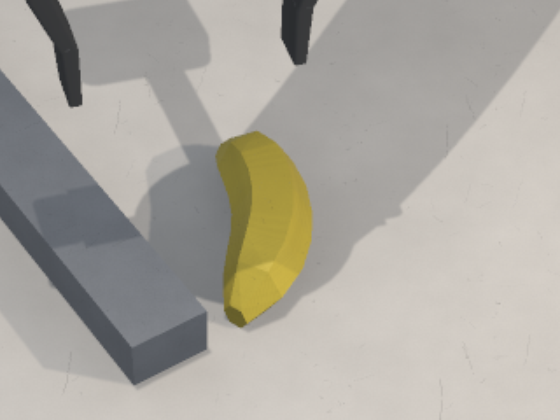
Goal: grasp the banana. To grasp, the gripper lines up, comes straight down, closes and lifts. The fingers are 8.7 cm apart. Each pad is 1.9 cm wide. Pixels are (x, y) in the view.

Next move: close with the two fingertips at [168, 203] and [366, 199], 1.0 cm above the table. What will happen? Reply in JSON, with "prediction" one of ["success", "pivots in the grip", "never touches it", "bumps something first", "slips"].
{"prediction": "success"}
